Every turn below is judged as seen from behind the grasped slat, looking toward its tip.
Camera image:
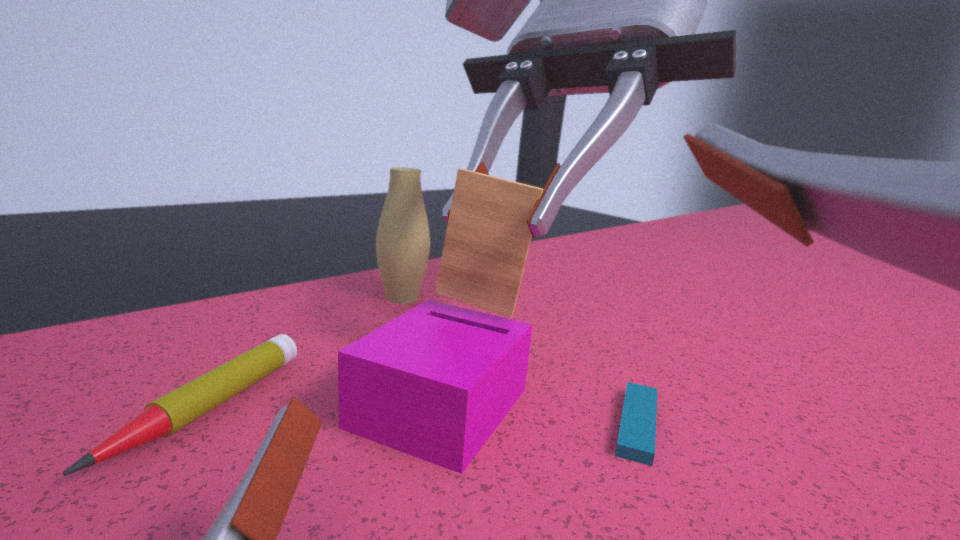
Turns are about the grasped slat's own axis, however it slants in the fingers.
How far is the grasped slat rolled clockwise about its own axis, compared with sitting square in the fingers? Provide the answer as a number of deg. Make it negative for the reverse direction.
-15.2
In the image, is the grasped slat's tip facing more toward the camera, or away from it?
away
